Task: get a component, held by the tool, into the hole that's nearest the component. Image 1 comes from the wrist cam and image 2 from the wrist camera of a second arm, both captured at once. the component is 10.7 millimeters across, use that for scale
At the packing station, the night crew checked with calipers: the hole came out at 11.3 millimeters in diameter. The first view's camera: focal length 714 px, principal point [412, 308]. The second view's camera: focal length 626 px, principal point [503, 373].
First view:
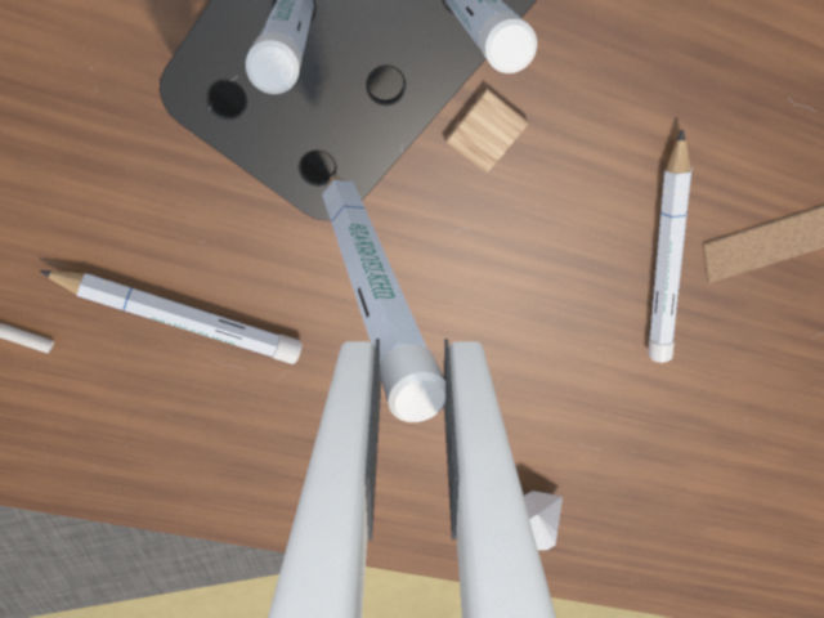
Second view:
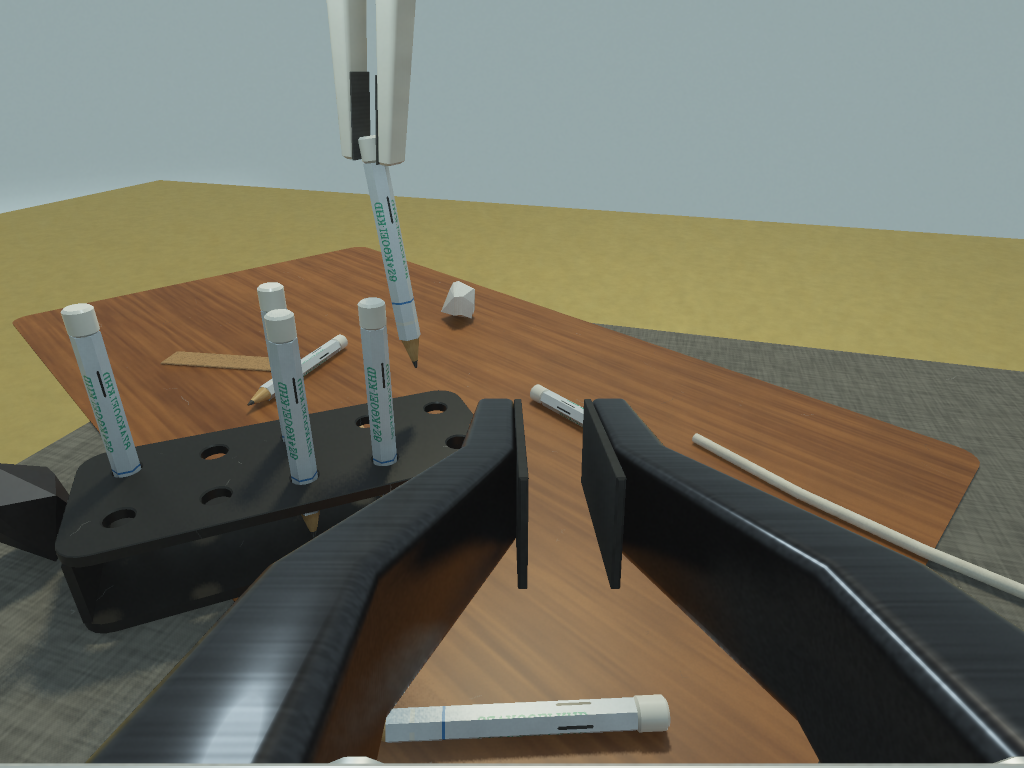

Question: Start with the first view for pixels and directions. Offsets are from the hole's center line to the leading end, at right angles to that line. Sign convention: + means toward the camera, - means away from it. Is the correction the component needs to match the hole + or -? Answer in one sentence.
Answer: The correction is -.
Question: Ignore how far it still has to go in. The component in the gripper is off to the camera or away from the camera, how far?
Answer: To the camera, 7.4 mm.
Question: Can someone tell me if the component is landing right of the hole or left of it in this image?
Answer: It's landing right of it.
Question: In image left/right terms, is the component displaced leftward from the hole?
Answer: No
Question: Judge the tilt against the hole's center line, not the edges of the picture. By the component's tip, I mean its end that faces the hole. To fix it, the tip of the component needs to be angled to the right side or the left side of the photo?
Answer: It needs to be angled to the right side.
